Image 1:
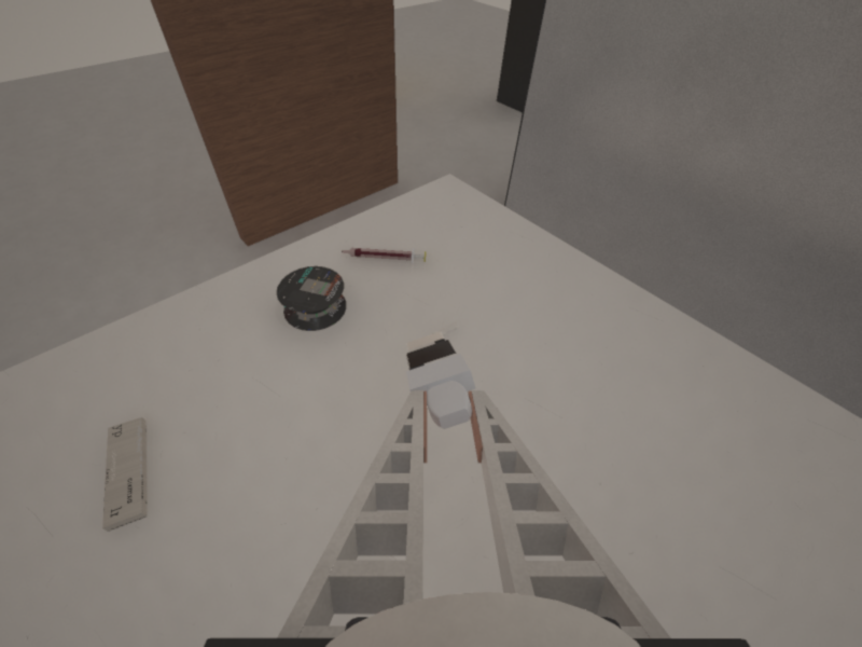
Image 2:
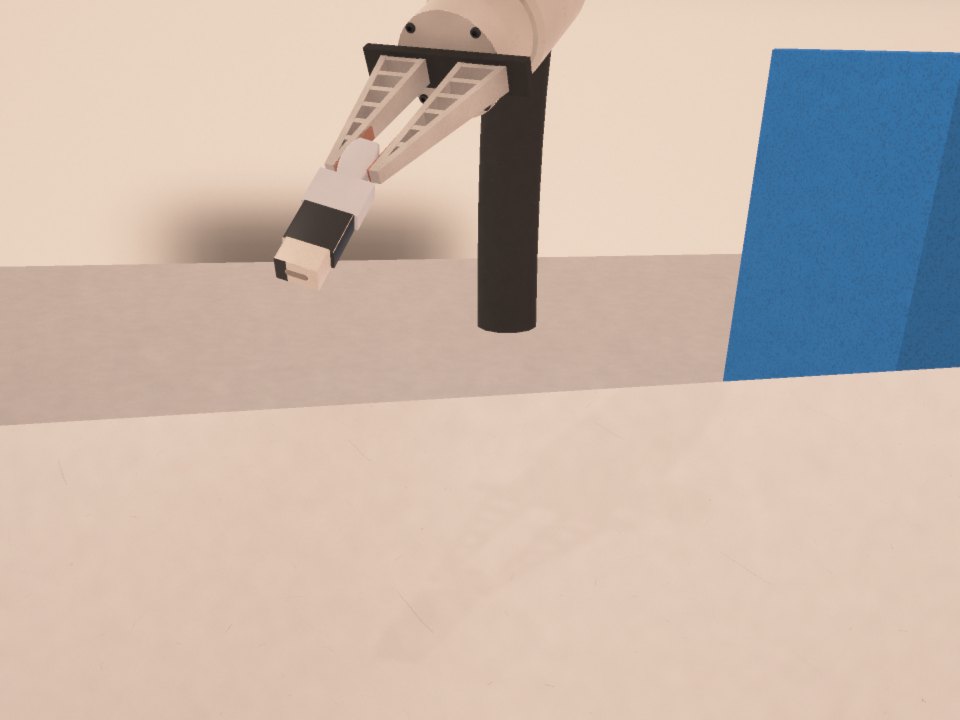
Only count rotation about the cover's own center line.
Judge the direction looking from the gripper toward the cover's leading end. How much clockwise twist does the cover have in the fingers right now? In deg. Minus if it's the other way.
-17

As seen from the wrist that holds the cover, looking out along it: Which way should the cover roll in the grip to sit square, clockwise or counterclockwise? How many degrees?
Clockwise, 17 degrees

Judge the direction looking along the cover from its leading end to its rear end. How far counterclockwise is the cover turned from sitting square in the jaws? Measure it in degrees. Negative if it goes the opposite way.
-17

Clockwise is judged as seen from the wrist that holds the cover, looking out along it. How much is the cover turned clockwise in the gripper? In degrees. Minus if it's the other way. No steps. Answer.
-17
